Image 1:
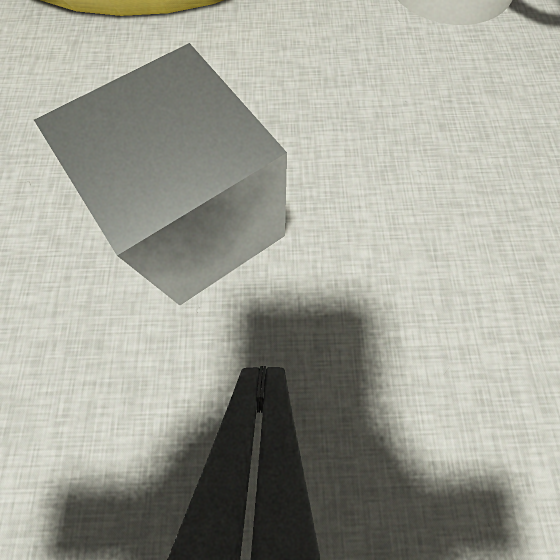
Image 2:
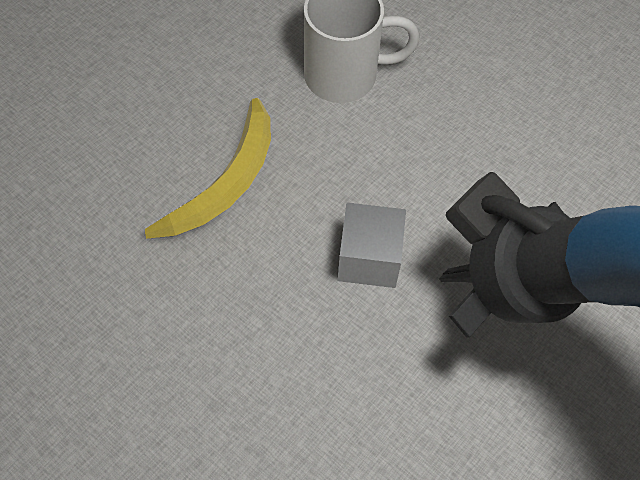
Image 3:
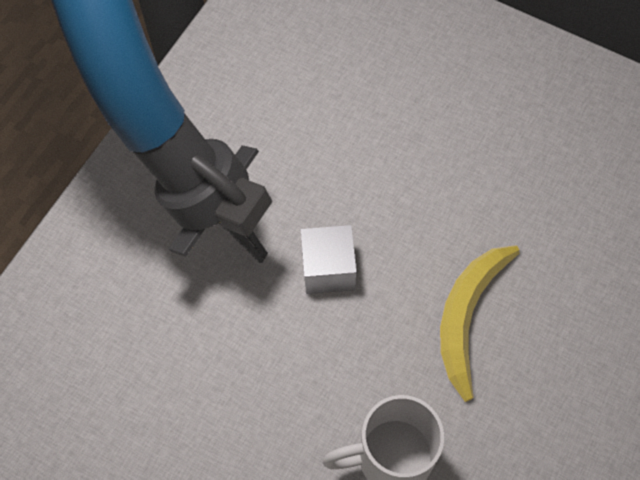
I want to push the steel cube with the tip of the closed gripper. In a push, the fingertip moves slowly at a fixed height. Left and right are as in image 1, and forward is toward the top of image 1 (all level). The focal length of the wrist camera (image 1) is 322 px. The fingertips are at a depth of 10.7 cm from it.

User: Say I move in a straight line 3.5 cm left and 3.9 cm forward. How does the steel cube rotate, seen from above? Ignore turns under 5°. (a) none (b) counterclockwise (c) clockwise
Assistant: c

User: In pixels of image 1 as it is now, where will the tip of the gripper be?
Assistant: (171, 263)

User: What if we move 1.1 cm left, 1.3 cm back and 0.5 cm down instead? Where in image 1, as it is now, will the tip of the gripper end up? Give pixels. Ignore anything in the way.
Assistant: (229, 414)

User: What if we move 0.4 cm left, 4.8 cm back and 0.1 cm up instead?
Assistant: (246, 548)

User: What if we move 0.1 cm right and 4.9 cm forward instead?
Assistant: (268, 238)
